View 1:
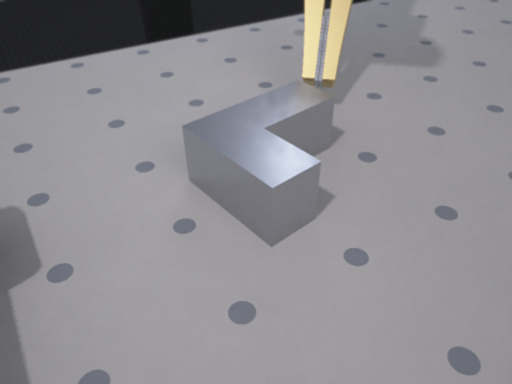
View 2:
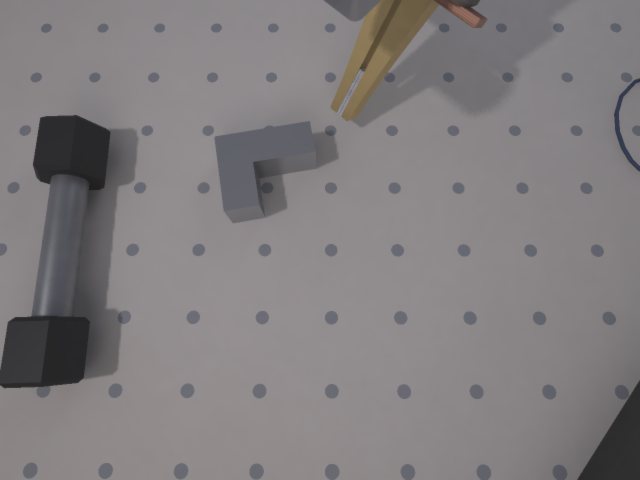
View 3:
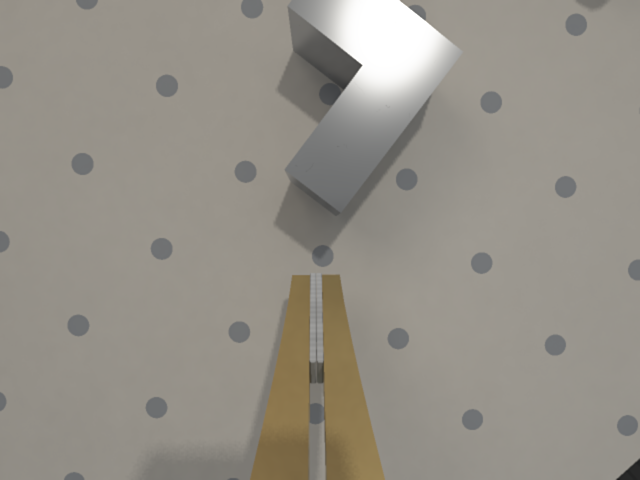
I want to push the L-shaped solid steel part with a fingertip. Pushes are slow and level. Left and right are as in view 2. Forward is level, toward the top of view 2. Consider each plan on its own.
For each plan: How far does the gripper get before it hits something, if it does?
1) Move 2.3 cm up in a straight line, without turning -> All the way
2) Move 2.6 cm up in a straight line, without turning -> All the way
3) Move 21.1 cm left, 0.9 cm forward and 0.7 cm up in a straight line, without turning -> All the way
